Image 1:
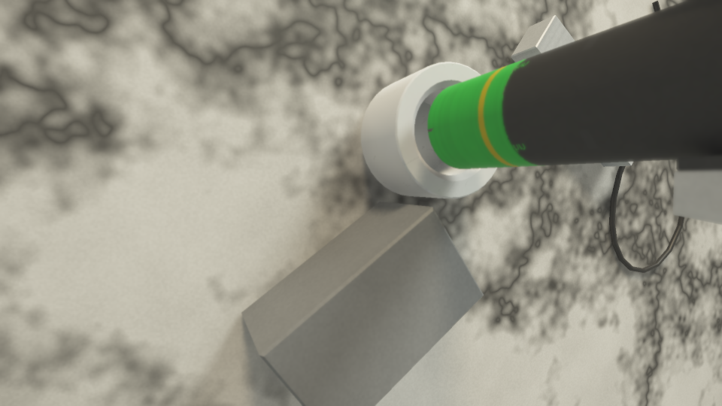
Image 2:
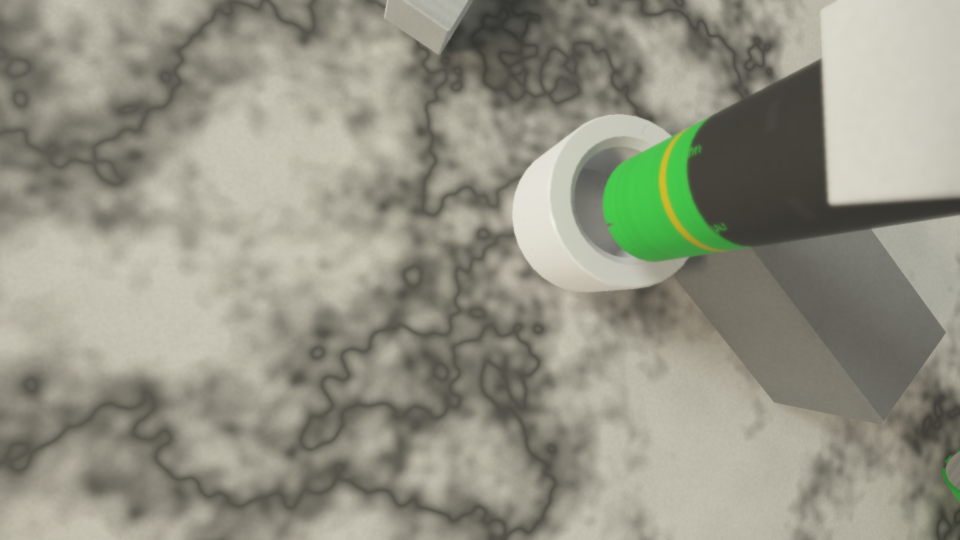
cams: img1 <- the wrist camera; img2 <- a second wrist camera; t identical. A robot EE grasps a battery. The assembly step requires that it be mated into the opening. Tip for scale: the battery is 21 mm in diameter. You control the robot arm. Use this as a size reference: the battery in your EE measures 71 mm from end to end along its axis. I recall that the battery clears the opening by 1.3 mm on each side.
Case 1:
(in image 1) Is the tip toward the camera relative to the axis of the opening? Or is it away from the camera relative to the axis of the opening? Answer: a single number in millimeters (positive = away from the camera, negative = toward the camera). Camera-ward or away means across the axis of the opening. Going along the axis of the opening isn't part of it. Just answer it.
-3
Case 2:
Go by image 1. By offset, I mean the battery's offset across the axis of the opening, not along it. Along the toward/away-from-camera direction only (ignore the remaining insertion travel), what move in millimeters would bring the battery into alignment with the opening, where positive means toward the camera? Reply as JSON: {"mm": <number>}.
{"mm": -3}
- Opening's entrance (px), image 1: (455, 131)
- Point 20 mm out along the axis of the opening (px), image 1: (512, 120)
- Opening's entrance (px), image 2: (630, 200)
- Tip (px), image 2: (650, 208)
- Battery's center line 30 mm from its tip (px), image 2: (778, 166)
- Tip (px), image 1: (461, 127)
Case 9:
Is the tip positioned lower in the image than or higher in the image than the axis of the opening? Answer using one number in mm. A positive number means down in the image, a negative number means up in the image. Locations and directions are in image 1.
-1
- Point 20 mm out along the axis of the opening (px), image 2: (695, 175)
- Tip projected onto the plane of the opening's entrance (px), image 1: (445, 130)
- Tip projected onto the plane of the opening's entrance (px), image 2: (632, 214)
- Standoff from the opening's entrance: 6 mm
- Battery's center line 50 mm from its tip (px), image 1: (706, 78)
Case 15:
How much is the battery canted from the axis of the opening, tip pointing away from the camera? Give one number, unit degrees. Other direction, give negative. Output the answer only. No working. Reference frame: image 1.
0
